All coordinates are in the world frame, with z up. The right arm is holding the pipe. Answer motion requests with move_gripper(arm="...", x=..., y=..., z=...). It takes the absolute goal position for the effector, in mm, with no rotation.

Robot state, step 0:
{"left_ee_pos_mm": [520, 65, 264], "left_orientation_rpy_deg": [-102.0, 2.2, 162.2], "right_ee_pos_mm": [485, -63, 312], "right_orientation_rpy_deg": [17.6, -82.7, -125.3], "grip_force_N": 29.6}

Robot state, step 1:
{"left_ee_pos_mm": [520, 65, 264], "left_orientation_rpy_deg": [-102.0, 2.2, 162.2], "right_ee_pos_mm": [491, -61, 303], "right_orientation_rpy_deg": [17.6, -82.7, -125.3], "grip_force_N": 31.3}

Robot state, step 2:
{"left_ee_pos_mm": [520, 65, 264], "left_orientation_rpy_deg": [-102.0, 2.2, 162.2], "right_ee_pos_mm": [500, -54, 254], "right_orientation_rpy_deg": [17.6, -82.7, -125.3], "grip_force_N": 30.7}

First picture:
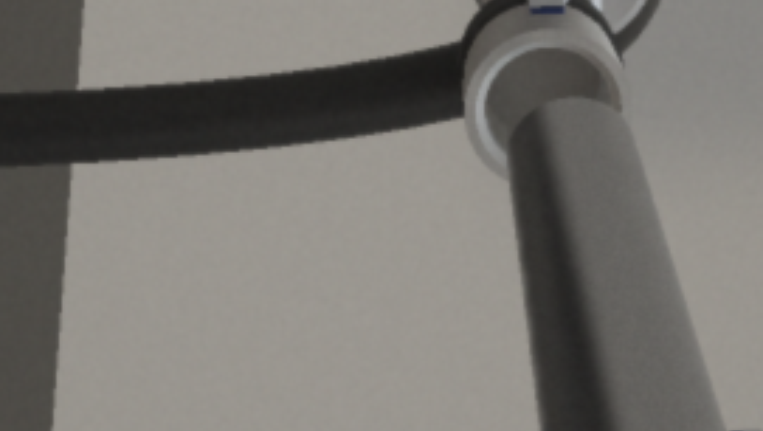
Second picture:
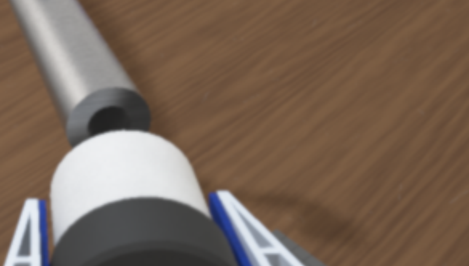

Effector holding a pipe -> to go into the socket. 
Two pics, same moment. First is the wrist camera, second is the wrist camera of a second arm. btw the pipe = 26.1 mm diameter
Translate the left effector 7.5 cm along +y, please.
move_gripper(arm="left", x=520, y=140, z=264)
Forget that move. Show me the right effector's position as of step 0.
[485, -63, 312]
